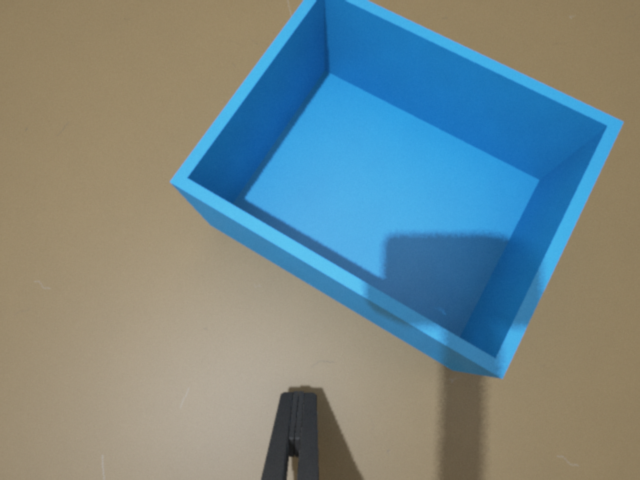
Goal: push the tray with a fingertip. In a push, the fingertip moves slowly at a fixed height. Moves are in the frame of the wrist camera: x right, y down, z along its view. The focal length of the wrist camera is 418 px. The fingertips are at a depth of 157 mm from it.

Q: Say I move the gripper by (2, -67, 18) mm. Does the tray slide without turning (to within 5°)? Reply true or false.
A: false
